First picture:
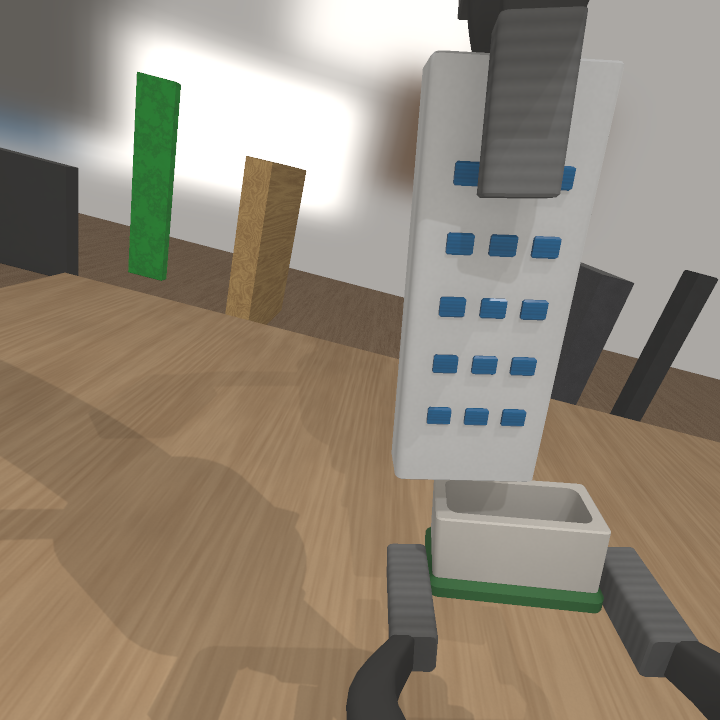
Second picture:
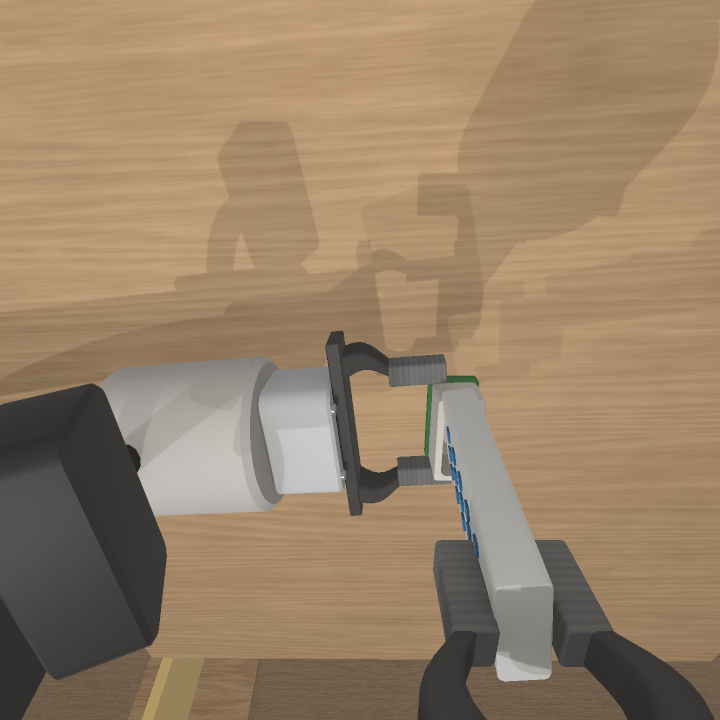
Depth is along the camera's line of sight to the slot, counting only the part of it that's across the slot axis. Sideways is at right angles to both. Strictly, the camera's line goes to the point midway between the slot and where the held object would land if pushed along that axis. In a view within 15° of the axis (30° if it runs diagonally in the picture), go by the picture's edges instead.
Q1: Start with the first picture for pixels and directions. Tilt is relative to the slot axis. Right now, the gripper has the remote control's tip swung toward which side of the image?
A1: Left
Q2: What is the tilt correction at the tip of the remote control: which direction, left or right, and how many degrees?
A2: Right, 3°
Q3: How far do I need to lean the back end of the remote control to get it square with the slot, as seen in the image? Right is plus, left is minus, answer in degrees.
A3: -3°
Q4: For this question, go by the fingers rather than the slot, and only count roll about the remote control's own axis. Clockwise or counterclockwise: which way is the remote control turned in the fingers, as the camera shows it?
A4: counterclockwise
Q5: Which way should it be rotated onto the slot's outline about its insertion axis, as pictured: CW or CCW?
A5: CW
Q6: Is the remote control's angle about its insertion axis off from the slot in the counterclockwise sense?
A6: Yes.
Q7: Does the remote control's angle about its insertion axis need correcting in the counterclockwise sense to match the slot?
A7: No.
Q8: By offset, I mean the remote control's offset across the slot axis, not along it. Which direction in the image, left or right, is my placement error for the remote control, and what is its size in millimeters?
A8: Left, 13.8 mm
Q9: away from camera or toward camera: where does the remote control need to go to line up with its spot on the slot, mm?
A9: away from camera, 5.5 mm
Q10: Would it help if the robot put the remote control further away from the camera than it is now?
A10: Yes
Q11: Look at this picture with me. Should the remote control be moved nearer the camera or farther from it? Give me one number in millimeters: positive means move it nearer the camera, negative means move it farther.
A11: -5.5 mm
